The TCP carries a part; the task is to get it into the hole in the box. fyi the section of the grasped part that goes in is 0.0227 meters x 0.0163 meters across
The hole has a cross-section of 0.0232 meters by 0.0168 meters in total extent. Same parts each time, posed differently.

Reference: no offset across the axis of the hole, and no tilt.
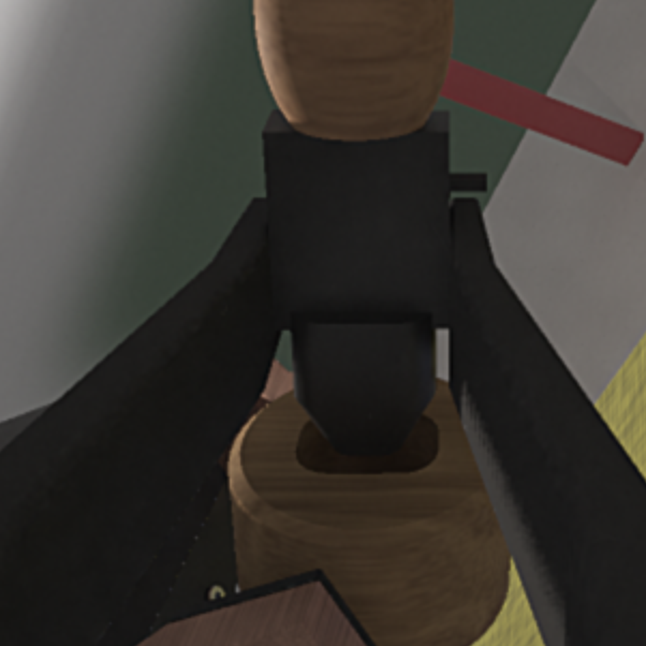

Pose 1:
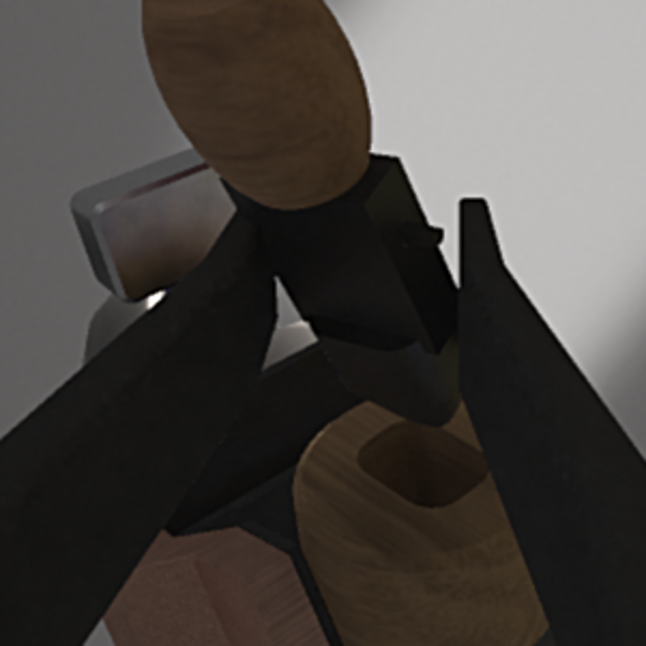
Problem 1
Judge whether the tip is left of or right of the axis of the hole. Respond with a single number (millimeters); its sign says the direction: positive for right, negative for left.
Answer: 2.1
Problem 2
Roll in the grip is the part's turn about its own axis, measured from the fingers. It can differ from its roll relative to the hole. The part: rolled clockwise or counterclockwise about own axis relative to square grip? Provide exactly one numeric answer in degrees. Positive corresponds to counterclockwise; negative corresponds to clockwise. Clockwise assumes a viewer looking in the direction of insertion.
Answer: -29
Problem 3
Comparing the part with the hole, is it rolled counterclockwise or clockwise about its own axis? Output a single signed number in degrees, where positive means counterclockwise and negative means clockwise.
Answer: 13
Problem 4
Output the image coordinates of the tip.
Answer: (429, 404)
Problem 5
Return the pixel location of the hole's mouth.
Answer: (422, 461)
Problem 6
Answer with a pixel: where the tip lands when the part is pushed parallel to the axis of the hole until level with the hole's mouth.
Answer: (433, 453)
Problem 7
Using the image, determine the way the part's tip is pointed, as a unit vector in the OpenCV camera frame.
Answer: [0.28, 0.74, 0.61]

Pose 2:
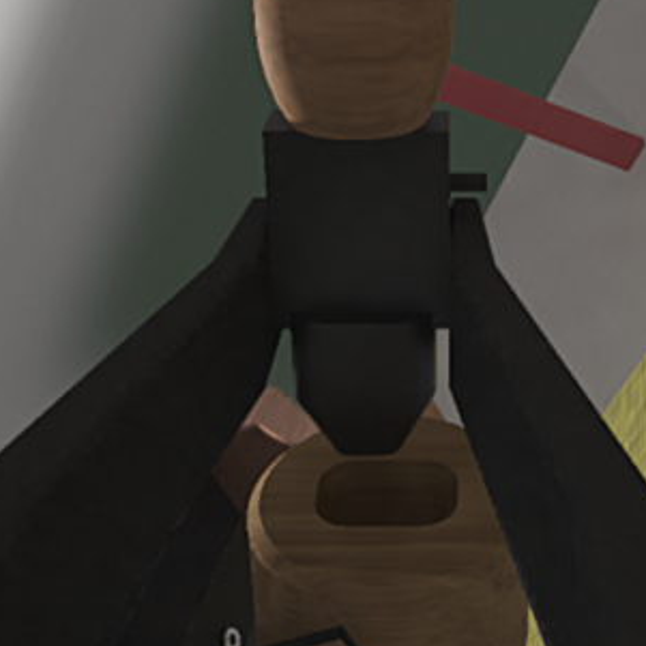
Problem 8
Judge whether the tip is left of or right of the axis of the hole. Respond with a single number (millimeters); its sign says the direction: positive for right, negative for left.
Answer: -2.9
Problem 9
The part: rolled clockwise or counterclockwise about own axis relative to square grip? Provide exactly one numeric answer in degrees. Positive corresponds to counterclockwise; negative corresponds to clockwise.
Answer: 0
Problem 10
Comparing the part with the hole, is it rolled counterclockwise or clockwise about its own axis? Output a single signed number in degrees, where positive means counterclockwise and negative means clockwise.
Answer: 0
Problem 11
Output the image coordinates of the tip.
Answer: (368, 440)
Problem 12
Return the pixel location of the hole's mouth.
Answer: (387, 491)
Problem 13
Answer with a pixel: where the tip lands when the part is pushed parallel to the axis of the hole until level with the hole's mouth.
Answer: (369, 478)
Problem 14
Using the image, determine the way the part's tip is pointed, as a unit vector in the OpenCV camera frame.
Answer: [-0.01, 0.94, 0.35]

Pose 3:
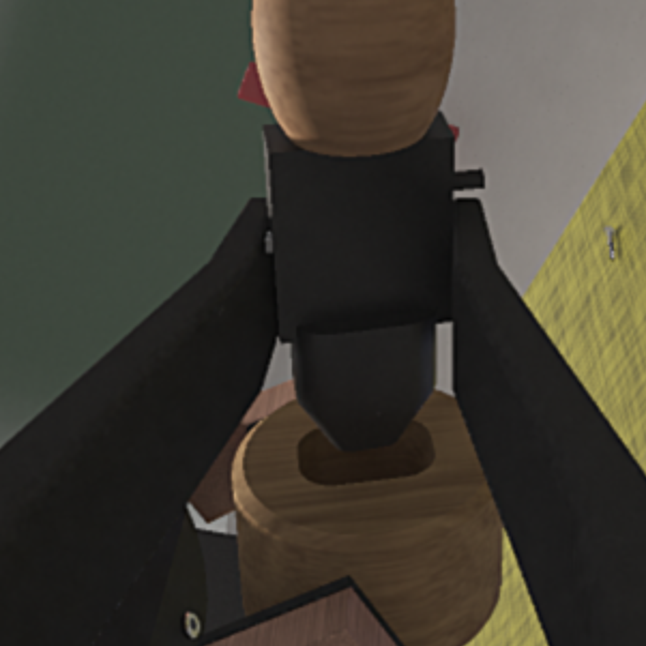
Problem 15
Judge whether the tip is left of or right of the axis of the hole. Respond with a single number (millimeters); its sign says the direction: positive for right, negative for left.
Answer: 0.0
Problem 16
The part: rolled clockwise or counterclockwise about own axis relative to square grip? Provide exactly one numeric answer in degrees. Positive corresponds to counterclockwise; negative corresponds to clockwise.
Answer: 13
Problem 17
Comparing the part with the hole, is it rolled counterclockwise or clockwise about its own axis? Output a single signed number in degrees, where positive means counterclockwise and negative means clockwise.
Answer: 3
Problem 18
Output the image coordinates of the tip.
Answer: (365, 433)
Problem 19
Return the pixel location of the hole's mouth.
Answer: (366, 450)
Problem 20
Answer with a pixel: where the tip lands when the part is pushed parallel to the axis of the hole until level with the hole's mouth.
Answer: (366, 462)
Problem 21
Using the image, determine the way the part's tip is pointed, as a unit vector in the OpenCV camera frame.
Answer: [-0.03, 0.90, 0.44]
